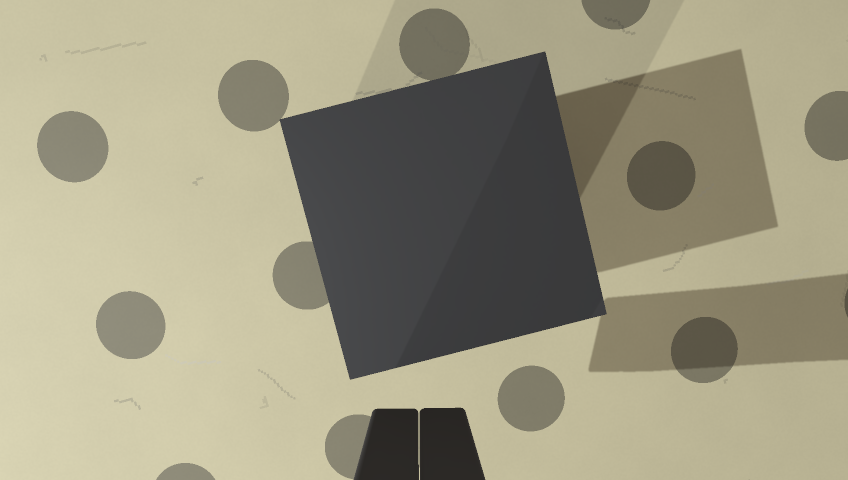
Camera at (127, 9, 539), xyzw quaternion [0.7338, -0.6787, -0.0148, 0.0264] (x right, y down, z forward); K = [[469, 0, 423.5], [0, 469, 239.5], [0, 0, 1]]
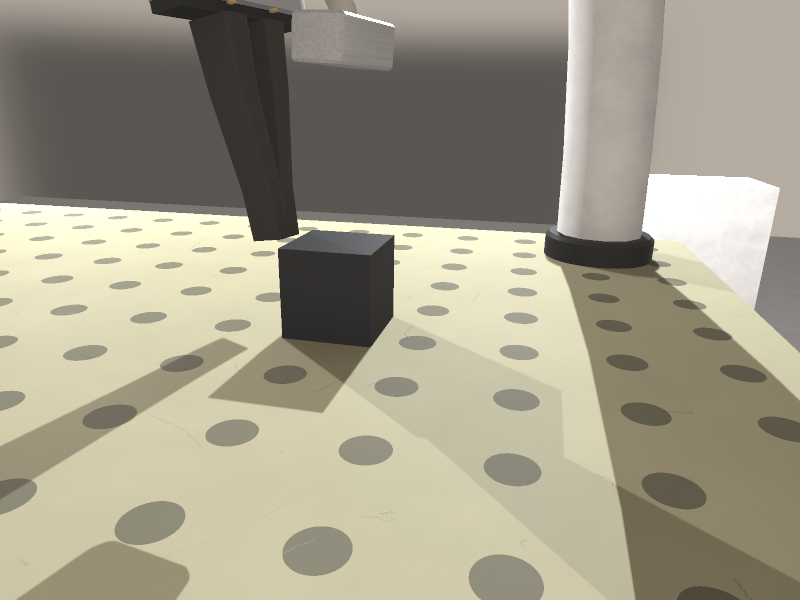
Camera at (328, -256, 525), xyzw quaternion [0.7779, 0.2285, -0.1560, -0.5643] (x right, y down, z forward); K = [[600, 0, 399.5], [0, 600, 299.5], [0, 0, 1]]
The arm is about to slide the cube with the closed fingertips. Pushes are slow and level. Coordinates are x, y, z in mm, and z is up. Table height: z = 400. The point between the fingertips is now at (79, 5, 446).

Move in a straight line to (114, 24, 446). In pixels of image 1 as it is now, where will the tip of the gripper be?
(339, 276)

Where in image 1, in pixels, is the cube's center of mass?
(439, 217)

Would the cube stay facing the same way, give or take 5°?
No.
